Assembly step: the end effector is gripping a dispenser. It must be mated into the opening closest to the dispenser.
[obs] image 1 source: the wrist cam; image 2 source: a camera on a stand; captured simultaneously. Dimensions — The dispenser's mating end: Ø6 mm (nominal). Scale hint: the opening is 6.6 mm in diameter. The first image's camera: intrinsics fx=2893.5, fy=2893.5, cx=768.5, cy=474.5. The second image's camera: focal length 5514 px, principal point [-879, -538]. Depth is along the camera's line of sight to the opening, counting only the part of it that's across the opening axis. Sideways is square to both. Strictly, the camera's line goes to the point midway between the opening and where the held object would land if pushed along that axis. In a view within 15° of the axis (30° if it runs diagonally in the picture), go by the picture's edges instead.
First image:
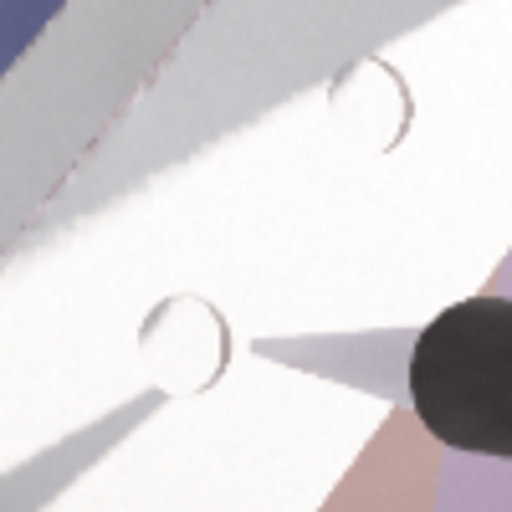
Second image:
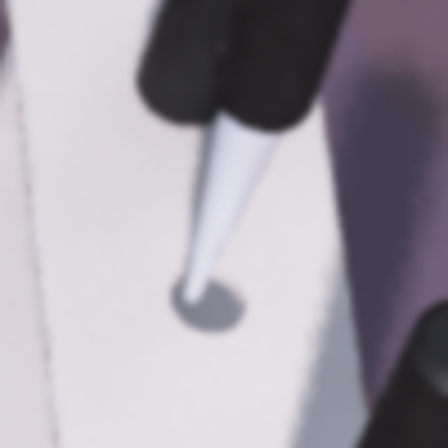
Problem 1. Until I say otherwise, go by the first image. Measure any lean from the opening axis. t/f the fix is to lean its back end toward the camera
false

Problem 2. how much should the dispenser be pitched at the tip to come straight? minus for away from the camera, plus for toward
+3°

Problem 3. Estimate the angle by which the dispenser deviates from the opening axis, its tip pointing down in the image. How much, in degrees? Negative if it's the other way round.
-3

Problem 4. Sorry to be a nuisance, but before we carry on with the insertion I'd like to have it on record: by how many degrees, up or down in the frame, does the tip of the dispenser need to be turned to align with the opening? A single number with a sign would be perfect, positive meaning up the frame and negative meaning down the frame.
-3°

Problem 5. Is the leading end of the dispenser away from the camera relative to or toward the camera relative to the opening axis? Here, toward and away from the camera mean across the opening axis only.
Away

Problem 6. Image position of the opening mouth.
[185, 344]

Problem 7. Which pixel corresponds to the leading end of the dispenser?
[256, 346]

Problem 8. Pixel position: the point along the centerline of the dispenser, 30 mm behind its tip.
[482, 374]

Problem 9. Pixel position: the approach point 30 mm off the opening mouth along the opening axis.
[419, 340]

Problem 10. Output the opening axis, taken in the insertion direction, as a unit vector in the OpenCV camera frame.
[-0.60, -0.03, 0.80]

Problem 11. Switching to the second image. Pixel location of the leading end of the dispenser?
[191, 295]

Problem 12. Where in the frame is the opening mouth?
[207, 300]

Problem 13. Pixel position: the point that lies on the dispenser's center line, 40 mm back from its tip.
[288, 15]

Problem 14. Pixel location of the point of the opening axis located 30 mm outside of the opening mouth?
[284, 118]

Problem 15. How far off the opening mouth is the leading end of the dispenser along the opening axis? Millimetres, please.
3.9 mm

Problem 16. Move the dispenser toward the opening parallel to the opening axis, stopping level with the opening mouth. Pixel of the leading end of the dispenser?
[182, 318]

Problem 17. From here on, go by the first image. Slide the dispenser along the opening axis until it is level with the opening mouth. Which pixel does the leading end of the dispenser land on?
[228, 347]

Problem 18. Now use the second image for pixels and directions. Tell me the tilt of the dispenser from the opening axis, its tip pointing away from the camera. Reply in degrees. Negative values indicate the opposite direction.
-4

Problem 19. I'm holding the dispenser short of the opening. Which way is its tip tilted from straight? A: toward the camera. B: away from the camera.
A
